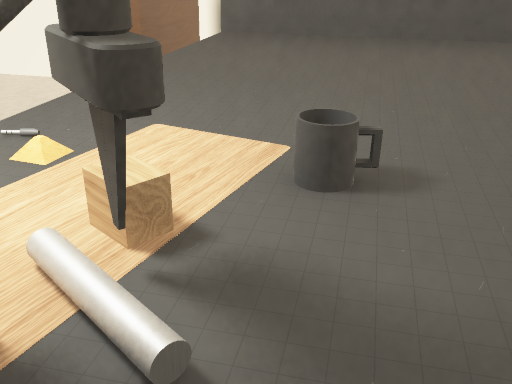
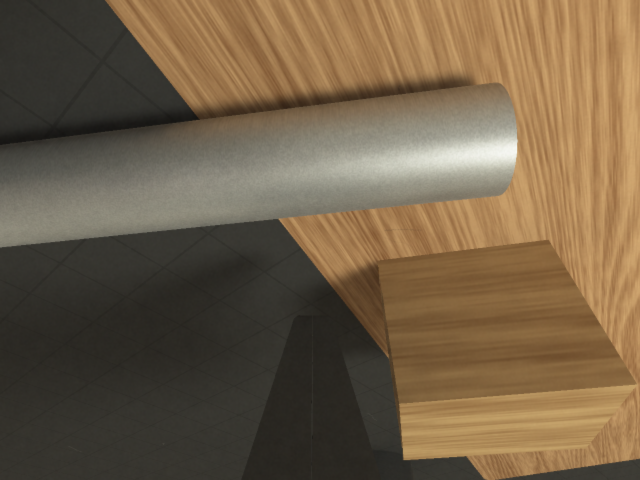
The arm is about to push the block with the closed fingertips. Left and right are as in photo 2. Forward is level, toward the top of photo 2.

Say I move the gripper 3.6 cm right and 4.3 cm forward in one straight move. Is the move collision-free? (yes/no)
yes

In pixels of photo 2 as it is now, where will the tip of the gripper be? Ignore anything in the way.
(457, 215)

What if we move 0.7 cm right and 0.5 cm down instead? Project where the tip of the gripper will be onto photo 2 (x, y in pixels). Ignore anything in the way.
(334, 306)

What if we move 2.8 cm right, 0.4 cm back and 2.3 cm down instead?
(389, 273)

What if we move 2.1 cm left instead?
(245, 320)
